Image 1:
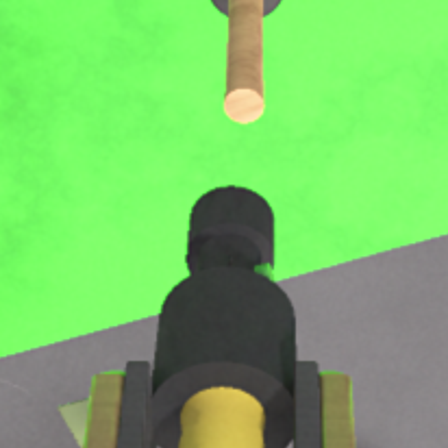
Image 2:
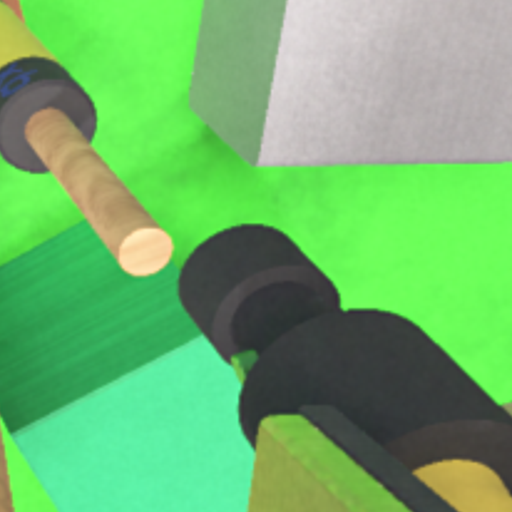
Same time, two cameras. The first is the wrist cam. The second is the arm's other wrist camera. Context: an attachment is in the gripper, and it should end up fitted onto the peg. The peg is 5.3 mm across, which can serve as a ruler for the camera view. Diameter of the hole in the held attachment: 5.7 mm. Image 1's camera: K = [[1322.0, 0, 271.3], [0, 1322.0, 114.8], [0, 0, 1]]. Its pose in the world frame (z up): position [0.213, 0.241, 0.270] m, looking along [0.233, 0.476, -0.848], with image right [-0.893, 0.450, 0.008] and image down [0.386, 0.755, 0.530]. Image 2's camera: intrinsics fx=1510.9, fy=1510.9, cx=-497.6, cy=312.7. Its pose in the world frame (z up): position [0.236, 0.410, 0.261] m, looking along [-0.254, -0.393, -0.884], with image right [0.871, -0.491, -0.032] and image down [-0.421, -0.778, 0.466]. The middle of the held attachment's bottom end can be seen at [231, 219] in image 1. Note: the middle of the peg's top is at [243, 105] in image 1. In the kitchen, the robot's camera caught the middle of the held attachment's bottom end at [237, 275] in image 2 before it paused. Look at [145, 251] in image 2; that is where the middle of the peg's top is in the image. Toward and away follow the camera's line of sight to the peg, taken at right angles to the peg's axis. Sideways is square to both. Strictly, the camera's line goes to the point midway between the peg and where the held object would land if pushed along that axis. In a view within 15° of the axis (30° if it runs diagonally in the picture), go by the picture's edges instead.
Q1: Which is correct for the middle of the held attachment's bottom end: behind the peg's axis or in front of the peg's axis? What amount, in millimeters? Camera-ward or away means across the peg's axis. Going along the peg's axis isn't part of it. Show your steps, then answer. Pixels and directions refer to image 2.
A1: Image 2: leading end at [237, 275], peg at [145, 251]
Image 1: leading end at [231, 219], peg at [243, 105]
Let g be the gap along the axis, d the offset away from image 2's camera, and s the offset to the right in image 2
s ≈ 4.9 mm
In image 2 it looks 6.3 mm out along the axis: 0.54 g + 0.84 d - 0.02 s = 6.3
In image 1 it looks 14.1 mm out along the axis: 0.52 g - 0.62 d + 0.58 s = 14.1
Solving: g = 17.4 mm, d = -3.6 mm
Answer: 3.6 mm in front

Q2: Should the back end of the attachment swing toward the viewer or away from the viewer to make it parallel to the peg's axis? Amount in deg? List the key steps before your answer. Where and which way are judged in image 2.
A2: Leading end at [237, 275]
20 mm back along its center line: [340, 395]
If it were straight, that would be at [339, 389]
The difference has a component of 5.2 px away from the viewer
At about 10.48 px/mm, that's 5.2 / 10.48 = 0.5 mm
Its back end leans asin(0.5 / 20) = 1° that way, so its leading end points toward the viewer
Answer: 1 degree toward
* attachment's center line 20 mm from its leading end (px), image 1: [227, 323]
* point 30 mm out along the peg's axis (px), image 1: [241, 244]
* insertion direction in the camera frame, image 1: [-0.01, -0.53, 0.85]
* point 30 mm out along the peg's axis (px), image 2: [268, 405]
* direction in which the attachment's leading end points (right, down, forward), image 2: [0.02, -0.49, 0.87]
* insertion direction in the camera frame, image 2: [0.03, -0.47, 0.88]
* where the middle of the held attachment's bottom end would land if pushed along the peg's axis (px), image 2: [168, 198]
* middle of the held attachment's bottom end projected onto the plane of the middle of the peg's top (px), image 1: [234, 143]

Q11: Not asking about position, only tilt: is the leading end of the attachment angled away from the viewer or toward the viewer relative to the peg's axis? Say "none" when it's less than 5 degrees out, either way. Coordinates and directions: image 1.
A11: none
